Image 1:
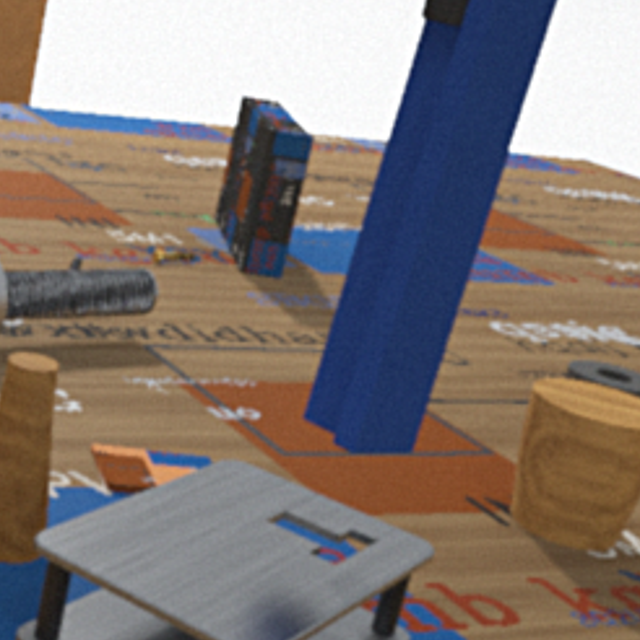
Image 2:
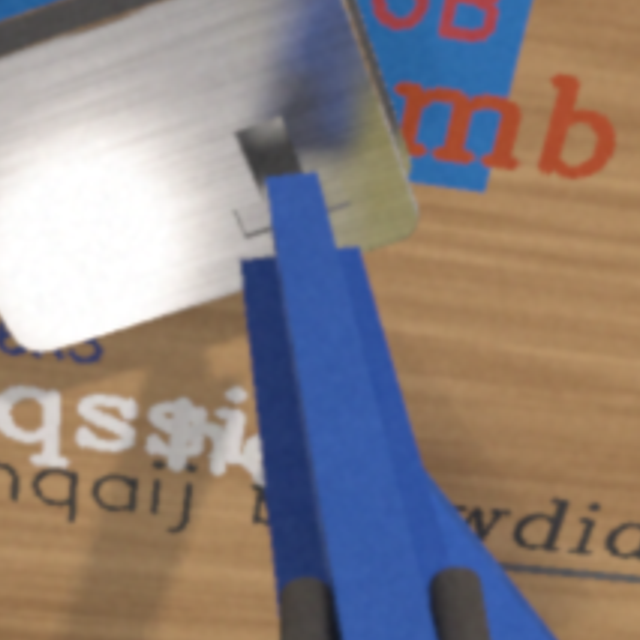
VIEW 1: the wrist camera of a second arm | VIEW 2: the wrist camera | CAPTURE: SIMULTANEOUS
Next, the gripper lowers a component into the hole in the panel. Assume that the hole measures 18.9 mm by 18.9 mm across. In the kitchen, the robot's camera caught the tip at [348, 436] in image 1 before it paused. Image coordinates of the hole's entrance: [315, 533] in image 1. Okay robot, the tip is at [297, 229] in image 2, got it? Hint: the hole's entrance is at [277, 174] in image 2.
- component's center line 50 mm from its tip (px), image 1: [422, 196]
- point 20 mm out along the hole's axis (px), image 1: [338, 444]
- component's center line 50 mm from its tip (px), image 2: [336, 422]
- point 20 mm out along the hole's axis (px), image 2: [275, 232]
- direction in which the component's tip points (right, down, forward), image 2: [-0.16, -0.54, 0.83]
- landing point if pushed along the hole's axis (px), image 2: [297, 168]
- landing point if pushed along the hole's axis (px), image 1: [324, 529]
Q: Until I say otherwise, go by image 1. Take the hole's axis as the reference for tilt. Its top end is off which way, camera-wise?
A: Away from the camera.
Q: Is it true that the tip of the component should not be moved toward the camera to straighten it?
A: Yes
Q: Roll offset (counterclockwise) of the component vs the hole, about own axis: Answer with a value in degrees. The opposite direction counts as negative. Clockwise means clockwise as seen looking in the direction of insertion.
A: -15
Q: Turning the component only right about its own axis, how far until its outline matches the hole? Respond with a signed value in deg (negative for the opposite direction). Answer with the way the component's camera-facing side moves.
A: 15
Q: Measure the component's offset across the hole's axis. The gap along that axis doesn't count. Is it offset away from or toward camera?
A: Away
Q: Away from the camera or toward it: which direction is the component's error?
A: Away from the camera.
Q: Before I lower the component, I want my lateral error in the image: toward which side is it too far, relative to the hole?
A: The right.
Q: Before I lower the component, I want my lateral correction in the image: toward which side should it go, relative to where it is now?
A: The left.
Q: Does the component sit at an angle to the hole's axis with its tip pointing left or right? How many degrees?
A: left, 3°
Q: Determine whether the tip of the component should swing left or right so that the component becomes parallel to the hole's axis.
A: right
